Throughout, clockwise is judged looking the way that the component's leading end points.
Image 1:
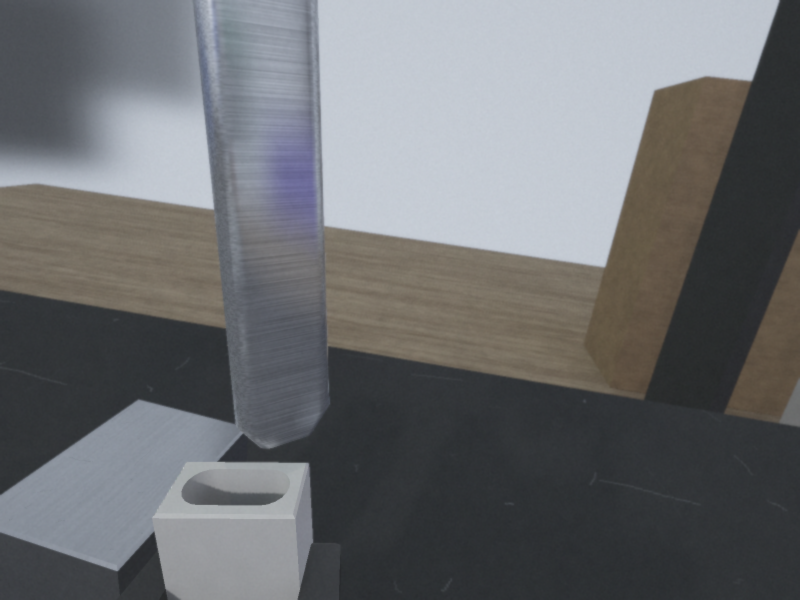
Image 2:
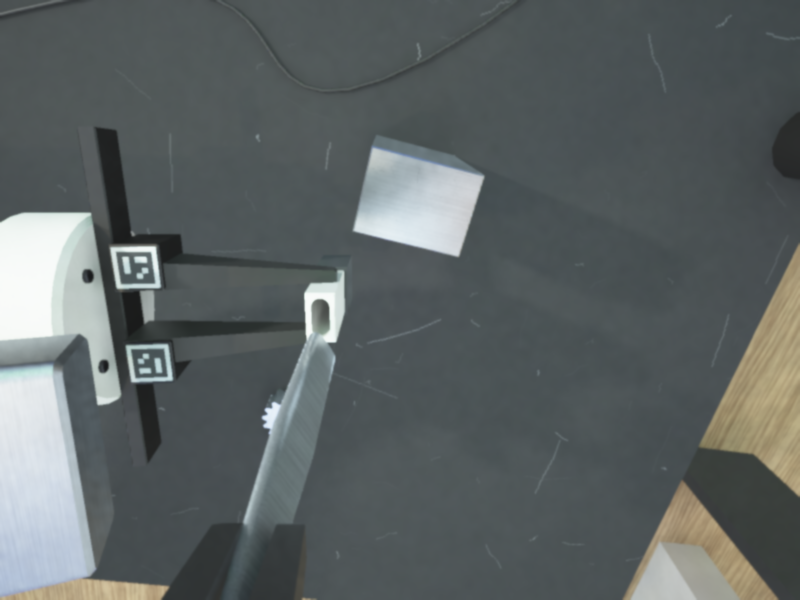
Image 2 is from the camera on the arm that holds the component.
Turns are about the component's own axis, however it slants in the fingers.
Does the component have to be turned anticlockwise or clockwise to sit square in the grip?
Clockwise
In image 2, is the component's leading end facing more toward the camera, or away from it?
Away
